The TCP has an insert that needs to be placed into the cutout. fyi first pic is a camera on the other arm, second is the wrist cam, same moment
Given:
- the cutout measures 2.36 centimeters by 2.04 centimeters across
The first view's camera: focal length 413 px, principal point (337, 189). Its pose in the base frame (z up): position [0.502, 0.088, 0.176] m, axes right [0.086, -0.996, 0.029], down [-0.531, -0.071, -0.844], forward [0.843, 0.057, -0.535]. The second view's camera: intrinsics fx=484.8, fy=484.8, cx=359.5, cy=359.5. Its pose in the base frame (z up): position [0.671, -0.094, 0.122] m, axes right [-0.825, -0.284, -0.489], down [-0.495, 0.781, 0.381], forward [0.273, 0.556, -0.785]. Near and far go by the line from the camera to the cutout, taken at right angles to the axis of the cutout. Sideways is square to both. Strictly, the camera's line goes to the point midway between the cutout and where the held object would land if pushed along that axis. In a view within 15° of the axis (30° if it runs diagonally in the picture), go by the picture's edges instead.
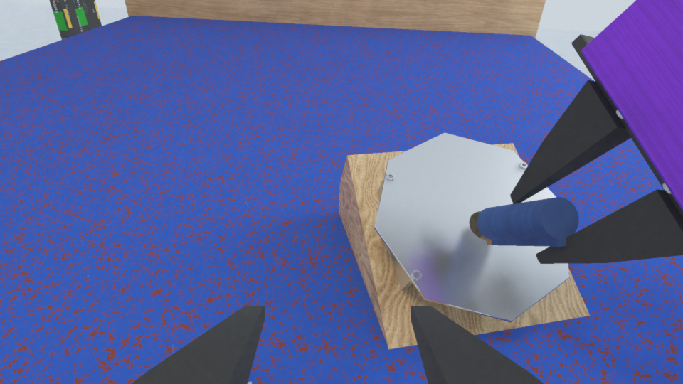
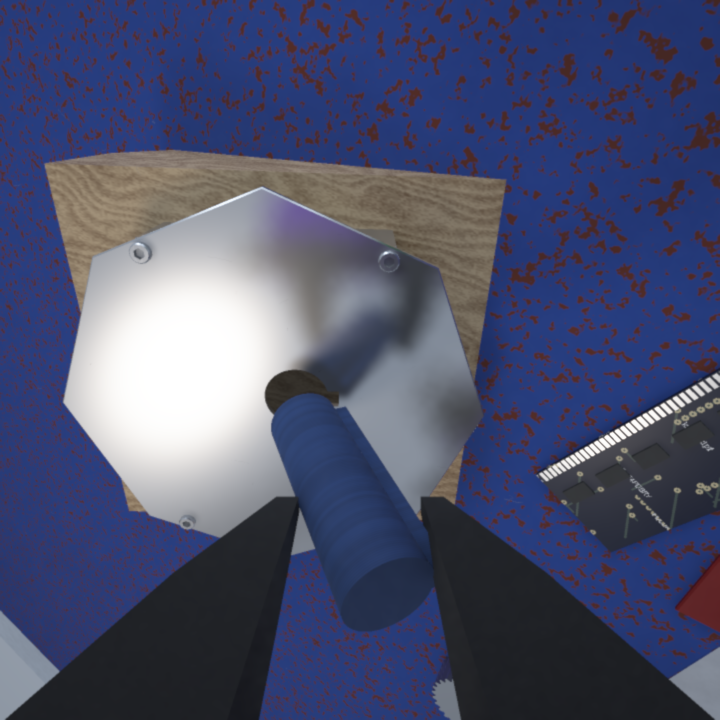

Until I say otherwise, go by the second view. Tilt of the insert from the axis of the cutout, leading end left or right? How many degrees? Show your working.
Leading end at (304, 422)
50 mm back along its center line: (367, 551)
If it were straight, that would be at (277, 560)
The difference has a component of 87.4 px right
At about 4.72 px/mm, that's 87.4 / 4.72 = 18.5 mm
Its rear end leans asin(18.5 / 50) = 22° that way, so its leading end points left
Answer: 22° left
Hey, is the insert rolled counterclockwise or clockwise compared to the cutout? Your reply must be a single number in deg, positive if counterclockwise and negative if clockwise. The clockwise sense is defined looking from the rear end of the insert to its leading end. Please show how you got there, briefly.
Across its leading end, its midline runs from (265, 431) to (340, 414)
Matched to the cutout, that would run from (265, 430) to (340, 415)
So it's rolled about 2° counterclockwise
Answer: +2
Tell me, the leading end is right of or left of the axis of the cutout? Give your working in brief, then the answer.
Leading end at (304, 422), cutout at (296, 397)
Gap along the axis ≈ 11.3 mm
Pushed straight in, it lands at (308, 402)
Its miss has a component of 12.2 px right
Scale that way ≈ 3.15 px/mm
Offset = 12.2 / 3.15 = 3.9 mm
Answer: right
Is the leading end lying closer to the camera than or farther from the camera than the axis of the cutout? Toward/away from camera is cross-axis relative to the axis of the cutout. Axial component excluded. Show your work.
The second view: leading end at (304, 422), cutout at (296, 397)
The first view: leading end at (492, 223), cutout at (484, 225)
Let g be the gap along the axis, d the offset away from the second view's camera, and s the offset to the right in the second view
s ≈ 3.9 mm
In the second view it looks 6.7 mm out along the axis: 0.53 g + 0.85 d - 0.02 s = 6.7
In the first view it looks 4.0 mm out along the axis: 0.59 g - 0.59 d - 0.56 s = 4.0
Solving: g = 11.4 mm, d = 0.9 mm
Answer: farther
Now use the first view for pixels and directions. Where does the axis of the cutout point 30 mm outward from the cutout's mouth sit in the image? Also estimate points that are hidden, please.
(506, 204)
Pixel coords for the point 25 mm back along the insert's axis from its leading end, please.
(515, 221)
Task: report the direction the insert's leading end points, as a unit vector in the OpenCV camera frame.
[-0.16, 0.12, 0.98]
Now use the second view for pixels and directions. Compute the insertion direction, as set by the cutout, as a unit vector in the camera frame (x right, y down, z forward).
[0.01, -0.45, 0.89]
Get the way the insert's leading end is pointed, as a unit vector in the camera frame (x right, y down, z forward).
[-0.37, -0.45, 0.82]
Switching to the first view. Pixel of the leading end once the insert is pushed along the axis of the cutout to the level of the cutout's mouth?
(484, 230)
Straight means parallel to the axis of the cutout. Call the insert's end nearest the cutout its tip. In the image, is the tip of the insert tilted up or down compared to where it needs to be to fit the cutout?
up
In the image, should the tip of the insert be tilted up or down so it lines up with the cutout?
down
